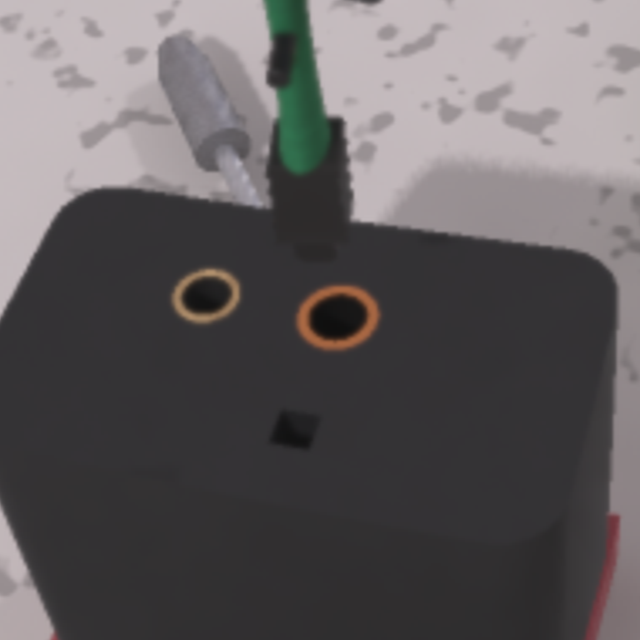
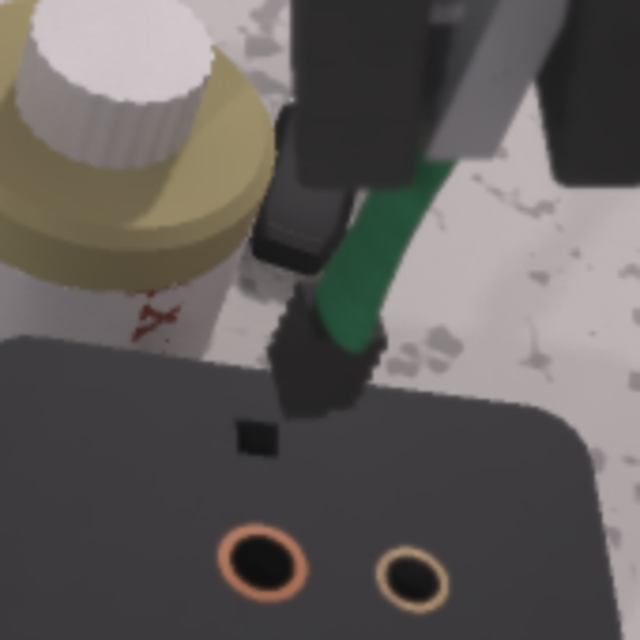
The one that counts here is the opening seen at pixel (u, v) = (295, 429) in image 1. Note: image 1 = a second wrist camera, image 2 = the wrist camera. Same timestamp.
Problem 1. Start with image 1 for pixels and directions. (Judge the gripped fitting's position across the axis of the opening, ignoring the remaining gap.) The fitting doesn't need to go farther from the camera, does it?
No, it doesn't.
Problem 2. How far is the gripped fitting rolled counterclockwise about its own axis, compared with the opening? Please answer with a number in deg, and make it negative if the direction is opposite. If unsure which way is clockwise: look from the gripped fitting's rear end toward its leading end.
12
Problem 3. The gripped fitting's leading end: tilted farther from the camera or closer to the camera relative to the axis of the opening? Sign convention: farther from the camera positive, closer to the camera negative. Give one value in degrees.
-3
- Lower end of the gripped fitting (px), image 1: (319, 252)
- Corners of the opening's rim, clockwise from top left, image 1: (281, 409), (321, 416), (308, 450), (268, 442)
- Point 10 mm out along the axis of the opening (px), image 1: (284, 374)
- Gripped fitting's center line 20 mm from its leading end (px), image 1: (300, 107)
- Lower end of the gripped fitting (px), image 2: (295, 408)
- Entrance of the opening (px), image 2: (257, 438)
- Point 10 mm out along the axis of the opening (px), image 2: (283, 379)
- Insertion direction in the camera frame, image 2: [-0.24, 0.74, 0.63]
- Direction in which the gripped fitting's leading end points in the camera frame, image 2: [-0.24, 0.70, 0.67]
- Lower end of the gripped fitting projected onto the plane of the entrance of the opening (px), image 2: (246, 515)
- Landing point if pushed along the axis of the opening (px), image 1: (335, 358)
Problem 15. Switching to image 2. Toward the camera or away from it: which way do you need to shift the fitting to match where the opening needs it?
Away
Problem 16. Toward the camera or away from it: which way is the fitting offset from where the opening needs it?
Toward
